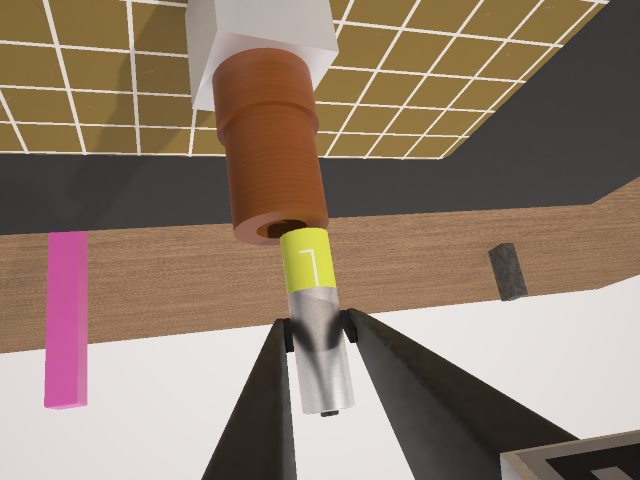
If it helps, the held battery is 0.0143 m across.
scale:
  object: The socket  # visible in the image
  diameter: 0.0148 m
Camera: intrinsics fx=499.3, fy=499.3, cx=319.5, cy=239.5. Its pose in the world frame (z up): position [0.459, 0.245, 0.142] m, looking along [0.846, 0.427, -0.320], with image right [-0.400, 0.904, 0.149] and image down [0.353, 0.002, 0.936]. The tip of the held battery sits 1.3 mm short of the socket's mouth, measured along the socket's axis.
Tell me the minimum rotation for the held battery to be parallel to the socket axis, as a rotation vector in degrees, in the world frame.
[1, -2, 0]
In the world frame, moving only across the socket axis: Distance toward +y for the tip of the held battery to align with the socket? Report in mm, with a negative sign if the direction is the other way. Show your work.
Move to the right ≈ -6.1 mm, along [-0.40, 0.92, 0.00]
Move further from the camera ≈ -3.8 mm, along [0.92, 0.40, 0.00]
y: -6.1 × 0.92 + -3.8 × 0.4 = -7.1 mm
Answer: -7.1
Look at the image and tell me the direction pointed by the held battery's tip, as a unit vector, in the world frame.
[-0.03, -0.01, -1.00]
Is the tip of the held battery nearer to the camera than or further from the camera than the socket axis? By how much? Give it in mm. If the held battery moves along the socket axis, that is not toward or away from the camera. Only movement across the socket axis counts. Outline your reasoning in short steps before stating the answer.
Tip at [303, 234], socket at [281, 229]
Gap along the axis ≈ 1.3 mm
Pushed straight in, it lands at [302, 230]
Its miss has a component of 4.5 px further from the camera
Scale that way ≈ 1.18 px/mm
Offset = 4.5 / 1.18 = 3.8 mm
Answer: 3.8 mm further
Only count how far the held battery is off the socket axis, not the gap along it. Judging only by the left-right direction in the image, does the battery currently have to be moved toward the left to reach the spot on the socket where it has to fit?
Yes
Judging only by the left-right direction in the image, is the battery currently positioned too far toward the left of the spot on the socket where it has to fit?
No
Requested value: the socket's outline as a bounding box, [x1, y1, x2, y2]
[256, 219, 307, 238]
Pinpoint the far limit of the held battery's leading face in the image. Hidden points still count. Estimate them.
[304, 242]
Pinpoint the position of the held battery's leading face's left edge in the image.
[279, 238]
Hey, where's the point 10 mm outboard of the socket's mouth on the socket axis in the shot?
[286, 261]
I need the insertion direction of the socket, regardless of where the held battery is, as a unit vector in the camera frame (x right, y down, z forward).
[-0.15, -0.94, 0.32]
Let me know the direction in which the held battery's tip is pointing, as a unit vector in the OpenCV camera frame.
[-0.15, -0.94, 0.29]
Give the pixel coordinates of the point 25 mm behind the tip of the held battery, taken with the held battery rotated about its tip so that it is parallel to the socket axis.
[315, 317]
